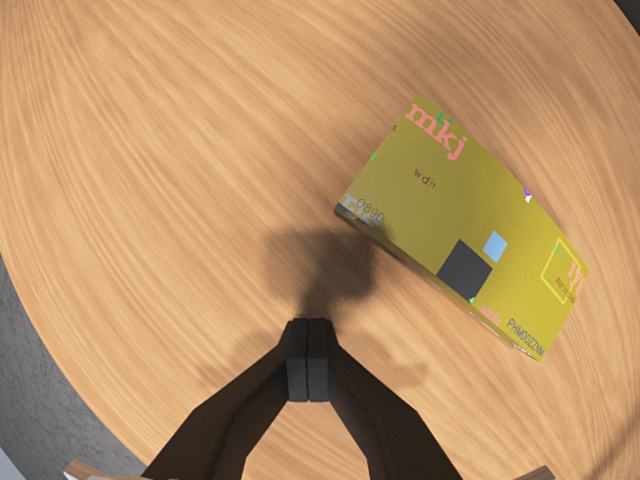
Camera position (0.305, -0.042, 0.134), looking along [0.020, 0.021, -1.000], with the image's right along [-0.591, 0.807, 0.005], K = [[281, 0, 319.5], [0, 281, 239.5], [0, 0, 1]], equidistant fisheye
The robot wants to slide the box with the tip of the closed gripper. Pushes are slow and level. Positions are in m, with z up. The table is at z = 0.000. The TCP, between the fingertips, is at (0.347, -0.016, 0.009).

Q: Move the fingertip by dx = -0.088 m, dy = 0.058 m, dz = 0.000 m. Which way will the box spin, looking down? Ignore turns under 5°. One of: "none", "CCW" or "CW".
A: CCW

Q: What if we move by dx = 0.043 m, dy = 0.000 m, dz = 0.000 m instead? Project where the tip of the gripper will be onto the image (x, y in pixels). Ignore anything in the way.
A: (261, 396)

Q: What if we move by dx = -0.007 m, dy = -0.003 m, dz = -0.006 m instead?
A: (313, 319)
